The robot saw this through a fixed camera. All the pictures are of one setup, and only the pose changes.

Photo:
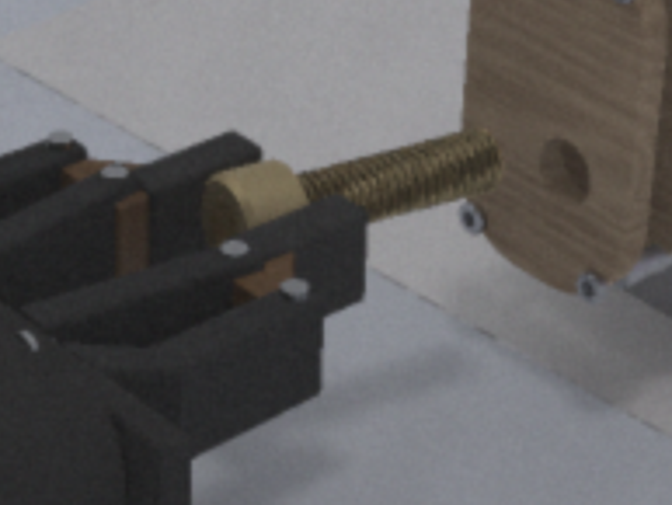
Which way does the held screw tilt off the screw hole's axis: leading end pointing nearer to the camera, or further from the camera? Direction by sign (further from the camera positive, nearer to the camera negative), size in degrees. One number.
-6
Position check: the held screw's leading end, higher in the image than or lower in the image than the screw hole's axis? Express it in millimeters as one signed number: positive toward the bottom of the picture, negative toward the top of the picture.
-7.8
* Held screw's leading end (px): (485, 158)
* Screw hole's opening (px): (564, 172)
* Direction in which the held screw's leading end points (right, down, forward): [0.85, -0.26, 0.45]

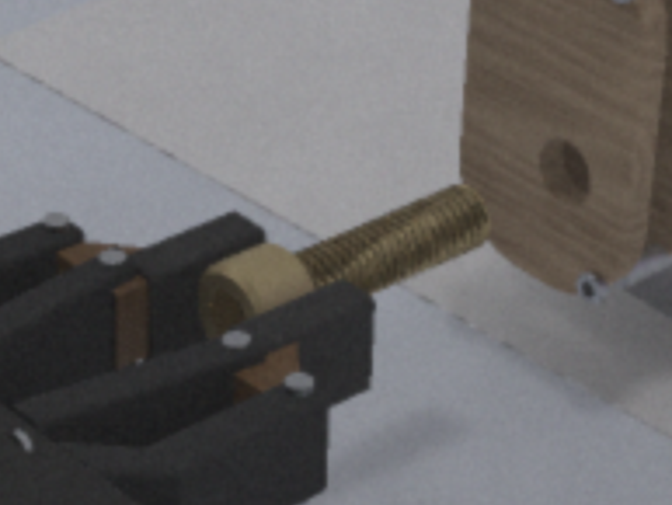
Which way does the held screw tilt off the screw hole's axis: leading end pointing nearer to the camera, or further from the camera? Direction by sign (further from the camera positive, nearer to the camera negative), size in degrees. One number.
0
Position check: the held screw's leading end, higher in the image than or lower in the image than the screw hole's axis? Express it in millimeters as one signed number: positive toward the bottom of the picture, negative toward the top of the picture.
0.0
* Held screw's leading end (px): (468, 215)
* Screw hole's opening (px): (564, 172)
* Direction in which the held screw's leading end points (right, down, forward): [0.76, -0.36, 0.54]

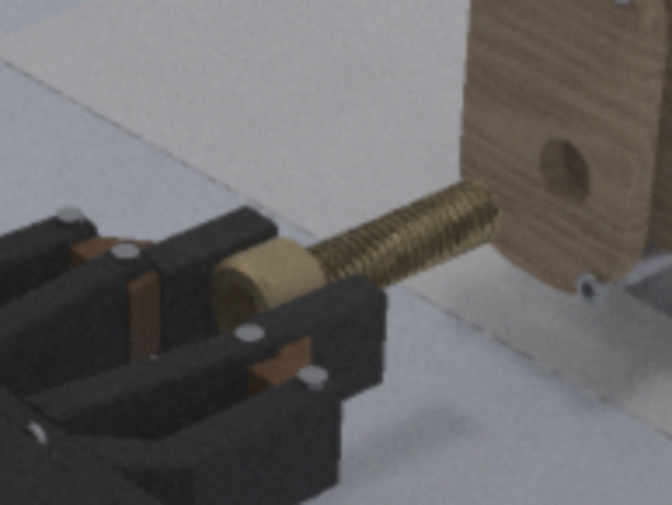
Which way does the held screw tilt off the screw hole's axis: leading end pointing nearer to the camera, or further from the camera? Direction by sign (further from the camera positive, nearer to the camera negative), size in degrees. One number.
0
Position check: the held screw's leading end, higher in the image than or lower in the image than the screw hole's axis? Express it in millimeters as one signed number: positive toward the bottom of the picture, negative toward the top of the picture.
0.0
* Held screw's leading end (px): (479, 209)
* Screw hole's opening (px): (564, 172)
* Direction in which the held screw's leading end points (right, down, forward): [0.76, -0.36, 0.54]

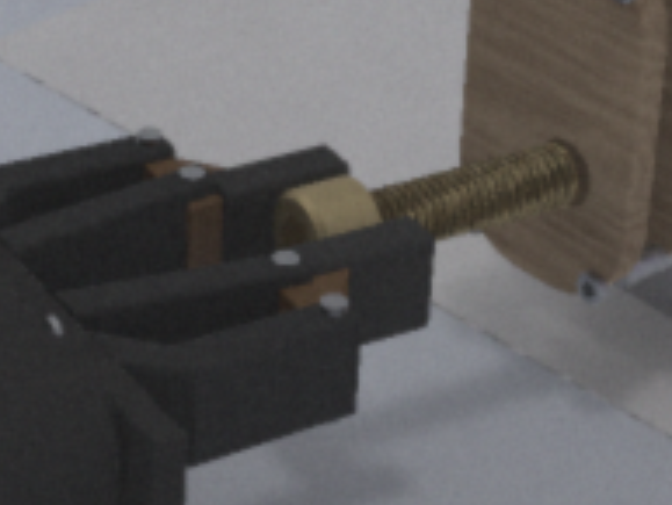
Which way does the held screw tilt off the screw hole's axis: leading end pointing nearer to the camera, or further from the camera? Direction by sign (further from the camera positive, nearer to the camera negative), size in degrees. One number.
-7
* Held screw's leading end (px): (559, 174)
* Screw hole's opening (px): (564, 172)
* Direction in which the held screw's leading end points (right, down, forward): [0.87, -0.26, 0.43]

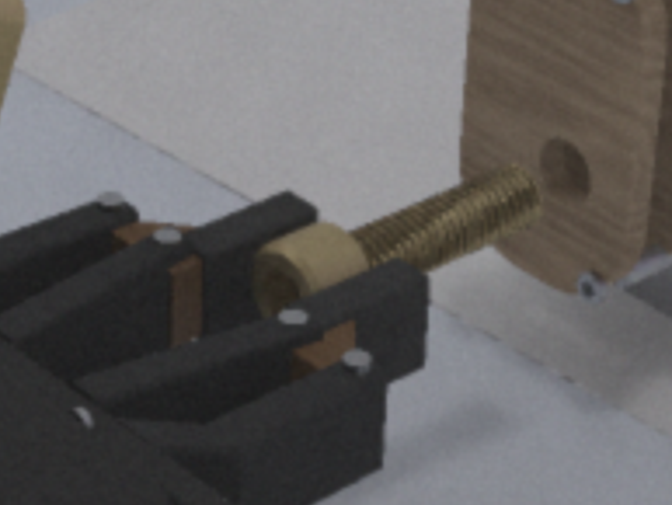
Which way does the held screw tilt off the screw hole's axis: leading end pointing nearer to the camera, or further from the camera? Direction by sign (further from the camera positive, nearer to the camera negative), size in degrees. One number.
0
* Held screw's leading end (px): (519, 194)
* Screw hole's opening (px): (564, 172)
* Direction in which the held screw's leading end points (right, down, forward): [0.76, -0.36, 0.54]

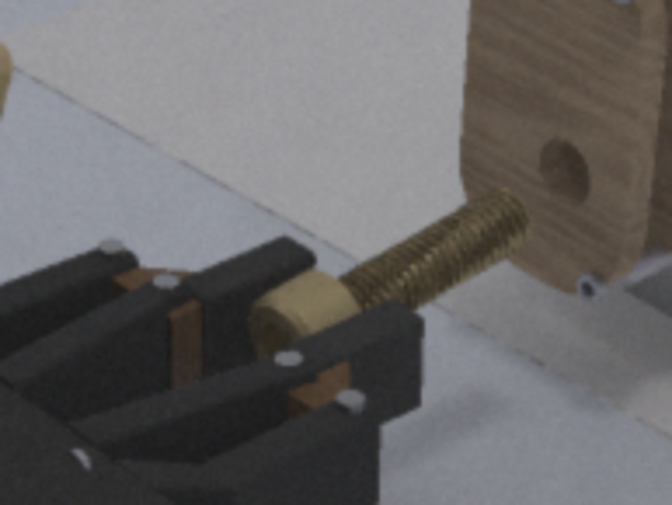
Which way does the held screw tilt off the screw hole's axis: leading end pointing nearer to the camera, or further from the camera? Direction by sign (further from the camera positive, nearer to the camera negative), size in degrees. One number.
-4
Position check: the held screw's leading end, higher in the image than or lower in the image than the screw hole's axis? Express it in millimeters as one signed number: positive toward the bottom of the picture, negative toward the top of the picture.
3.3
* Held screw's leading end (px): (511, 216)
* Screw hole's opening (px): (564, 172)
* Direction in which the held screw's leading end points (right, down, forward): [0.75, -0.45, 0.48]

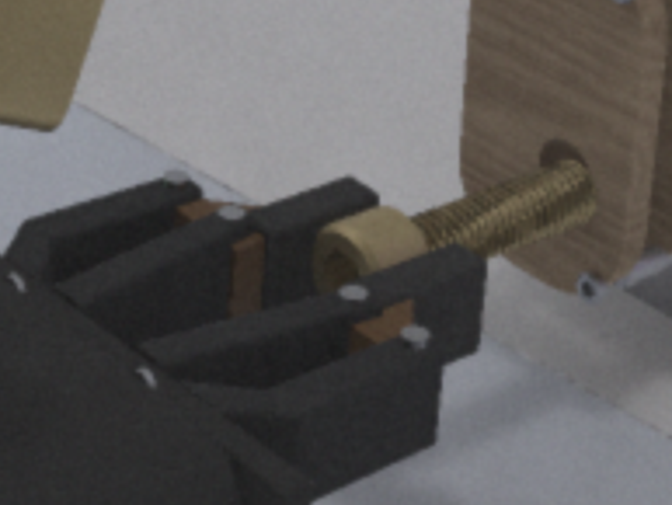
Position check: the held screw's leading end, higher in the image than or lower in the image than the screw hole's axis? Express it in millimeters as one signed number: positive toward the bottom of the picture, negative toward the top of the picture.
3.8
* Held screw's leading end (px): (575, 190)
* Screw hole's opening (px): (564, 172)
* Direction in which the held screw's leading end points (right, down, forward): [0.78, -0.31, 0.55]

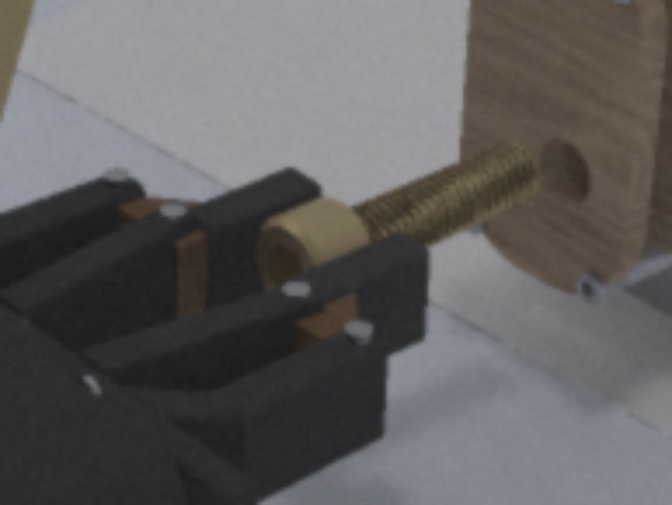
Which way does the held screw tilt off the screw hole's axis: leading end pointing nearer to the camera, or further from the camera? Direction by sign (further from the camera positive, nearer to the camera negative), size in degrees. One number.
0
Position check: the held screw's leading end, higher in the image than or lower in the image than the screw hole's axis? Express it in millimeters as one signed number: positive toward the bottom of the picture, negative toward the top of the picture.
-3.4
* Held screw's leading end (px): (518, 171)
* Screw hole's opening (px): (564, 172)
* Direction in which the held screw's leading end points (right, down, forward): [0.76, -0.36, 0.54]
